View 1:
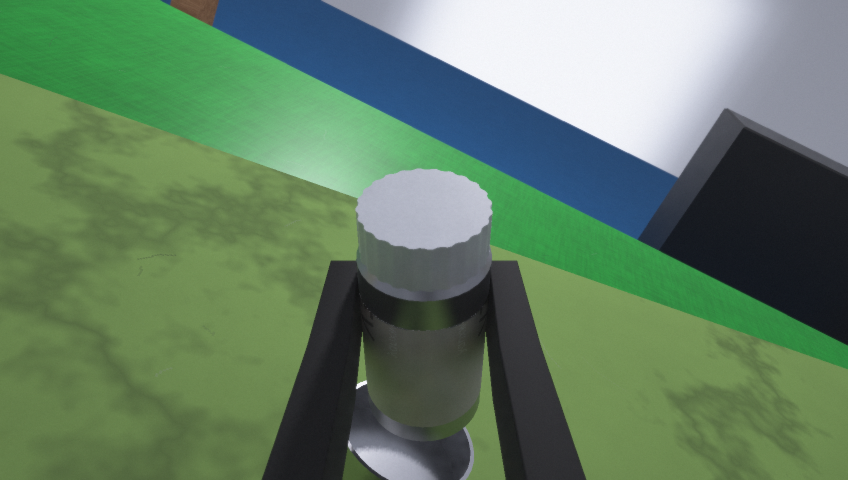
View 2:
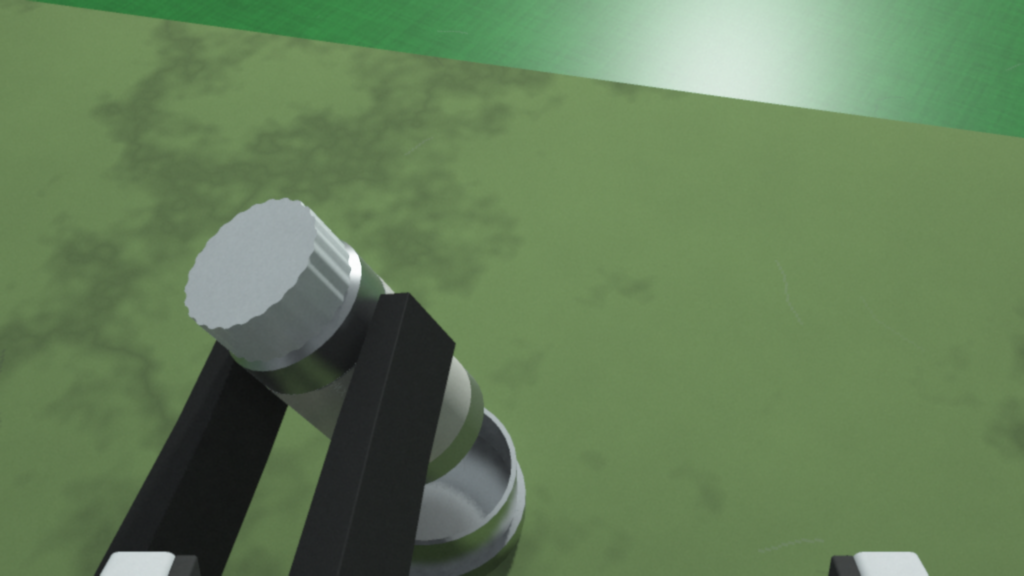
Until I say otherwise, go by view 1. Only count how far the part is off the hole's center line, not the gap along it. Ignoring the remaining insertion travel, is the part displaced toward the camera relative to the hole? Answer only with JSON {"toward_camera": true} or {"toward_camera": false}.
{"toward_camera": false}

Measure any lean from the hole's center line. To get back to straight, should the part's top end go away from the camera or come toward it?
Away

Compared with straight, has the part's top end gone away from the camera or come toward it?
Toward

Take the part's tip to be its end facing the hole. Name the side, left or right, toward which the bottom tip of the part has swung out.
right

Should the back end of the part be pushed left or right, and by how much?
Right, 17.5°

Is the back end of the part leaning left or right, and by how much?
Left, 17.5°
